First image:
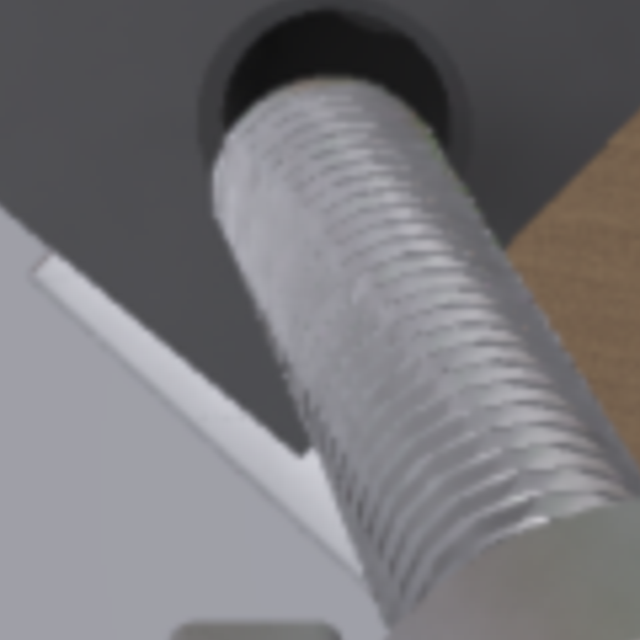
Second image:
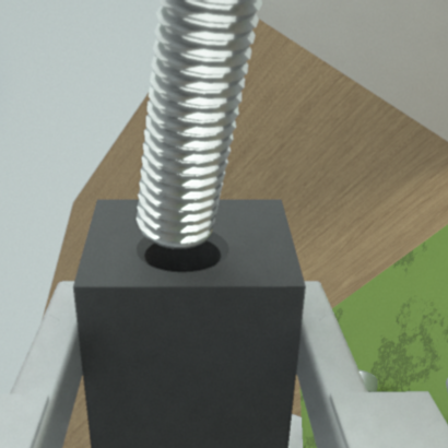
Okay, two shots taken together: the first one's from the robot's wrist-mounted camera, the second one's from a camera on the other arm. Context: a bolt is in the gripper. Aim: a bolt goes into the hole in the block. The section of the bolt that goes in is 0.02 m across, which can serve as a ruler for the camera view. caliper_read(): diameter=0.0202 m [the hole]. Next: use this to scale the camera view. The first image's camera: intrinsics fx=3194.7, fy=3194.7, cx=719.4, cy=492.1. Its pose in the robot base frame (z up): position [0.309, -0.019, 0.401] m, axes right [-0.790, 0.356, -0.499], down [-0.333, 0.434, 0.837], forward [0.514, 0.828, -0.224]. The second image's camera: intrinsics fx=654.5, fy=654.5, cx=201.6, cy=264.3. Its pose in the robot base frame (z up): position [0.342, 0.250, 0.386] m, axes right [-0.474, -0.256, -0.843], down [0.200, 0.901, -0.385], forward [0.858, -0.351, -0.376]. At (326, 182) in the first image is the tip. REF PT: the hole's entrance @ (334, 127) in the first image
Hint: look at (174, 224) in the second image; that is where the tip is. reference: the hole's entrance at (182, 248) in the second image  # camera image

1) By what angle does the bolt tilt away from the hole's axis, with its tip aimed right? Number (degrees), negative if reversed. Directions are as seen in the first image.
-15

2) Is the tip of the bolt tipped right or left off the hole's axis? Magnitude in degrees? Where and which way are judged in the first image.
15 degrees left

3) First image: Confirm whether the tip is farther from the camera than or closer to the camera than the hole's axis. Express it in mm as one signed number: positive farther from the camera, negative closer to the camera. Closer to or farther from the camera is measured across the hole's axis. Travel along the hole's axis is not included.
2

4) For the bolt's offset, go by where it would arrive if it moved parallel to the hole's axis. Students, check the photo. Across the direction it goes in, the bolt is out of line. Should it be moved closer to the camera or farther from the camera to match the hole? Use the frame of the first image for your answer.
Closer

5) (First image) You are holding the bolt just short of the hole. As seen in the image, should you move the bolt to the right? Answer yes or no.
No
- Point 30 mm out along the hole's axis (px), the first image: (300, 231)
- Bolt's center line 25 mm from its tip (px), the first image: (382, 289)
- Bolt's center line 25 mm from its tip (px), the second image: (187, 141)
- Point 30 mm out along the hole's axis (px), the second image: (181, 138)
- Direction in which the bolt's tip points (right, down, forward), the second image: [-0.15, 0.70, 0.69]
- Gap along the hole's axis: 8 mm
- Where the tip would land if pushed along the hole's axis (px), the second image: (175, 251)
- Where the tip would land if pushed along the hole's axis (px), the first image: (335, 155)

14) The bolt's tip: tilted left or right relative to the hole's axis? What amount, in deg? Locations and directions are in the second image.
7 degrees left

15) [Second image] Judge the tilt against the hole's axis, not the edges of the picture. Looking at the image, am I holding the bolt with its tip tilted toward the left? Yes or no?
Yes
